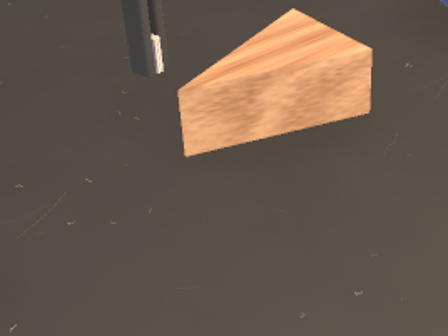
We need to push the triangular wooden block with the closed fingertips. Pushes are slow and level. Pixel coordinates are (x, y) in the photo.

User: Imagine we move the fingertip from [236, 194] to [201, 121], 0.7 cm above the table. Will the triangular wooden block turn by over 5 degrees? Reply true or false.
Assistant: true
